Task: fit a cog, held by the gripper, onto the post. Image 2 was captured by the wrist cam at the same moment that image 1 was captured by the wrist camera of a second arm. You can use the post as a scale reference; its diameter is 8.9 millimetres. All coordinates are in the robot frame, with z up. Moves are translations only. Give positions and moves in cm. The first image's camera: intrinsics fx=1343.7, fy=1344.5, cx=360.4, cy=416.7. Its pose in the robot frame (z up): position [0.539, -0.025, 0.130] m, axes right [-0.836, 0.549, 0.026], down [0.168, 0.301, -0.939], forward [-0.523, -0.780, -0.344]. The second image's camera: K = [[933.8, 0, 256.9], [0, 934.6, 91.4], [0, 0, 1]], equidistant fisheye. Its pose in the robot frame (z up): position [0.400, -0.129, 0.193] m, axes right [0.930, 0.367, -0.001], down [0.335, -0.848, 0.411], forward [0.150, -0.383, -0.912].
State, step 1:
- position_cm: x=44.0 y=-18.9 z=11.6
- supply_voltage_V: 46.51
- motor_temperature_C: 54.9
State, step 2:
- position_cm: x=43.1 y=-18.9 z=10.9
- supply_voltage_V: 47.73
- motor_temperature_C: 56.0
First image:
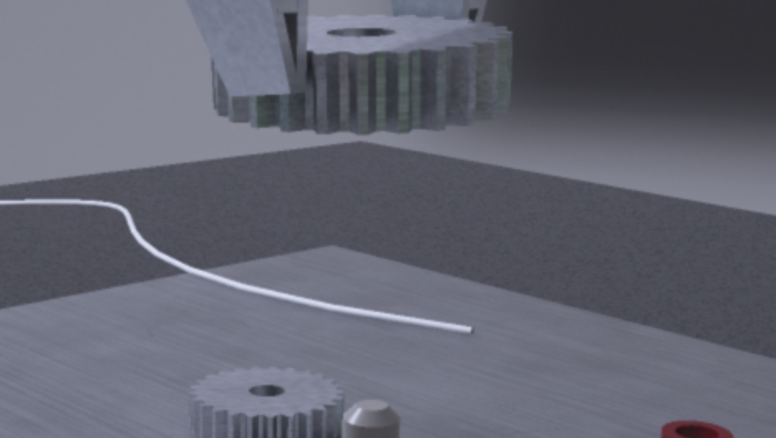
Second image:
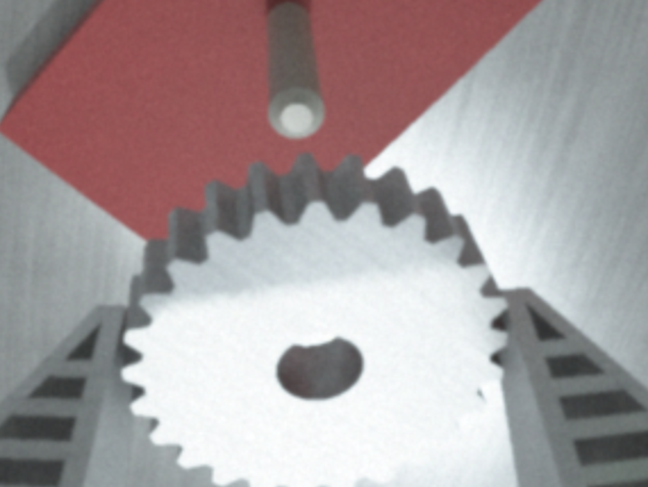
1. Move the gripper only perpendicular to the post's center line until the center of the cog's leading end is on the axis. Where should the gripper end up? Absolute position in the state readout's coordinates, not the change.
x=43.0 y=-18.6 z=10.9
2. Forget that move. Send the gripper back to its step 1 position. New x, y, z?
x=44.0 y=-18.9 z=11.6
